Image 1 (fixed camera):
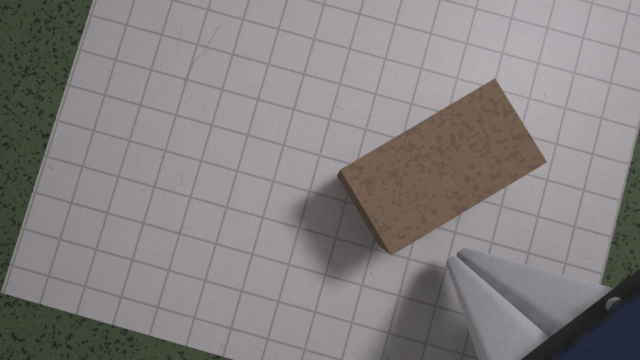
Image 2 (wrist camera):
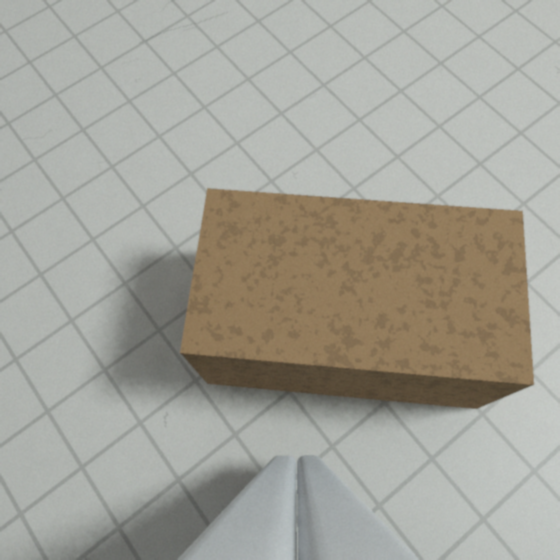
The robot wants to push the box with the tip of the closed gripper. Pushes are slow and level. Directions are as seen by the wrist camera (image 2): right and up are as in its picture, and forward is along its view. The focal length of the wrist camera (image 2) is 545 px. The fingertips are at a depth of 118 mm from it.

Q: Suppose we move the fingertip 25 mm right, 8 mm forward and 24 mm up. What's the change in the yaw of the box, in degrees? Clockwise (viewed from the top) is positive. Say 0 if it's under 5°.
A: -20

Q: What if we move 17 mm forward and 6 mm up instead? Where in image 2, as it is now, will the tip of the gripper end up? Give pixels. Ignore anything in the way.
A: [294, 425]

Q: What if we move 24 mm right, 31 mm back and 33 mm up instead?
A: [455, 332]

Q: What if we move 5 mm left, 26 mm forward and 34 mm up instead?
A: [273, 308]
